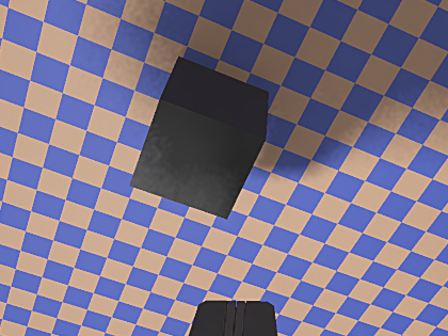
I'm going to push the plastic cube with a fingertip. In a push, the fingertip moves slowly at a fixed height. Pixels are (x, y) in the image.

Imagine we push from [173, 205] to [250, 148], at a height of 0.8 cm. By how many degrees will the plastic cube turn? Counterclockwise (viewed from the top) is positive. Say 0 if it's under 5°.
34
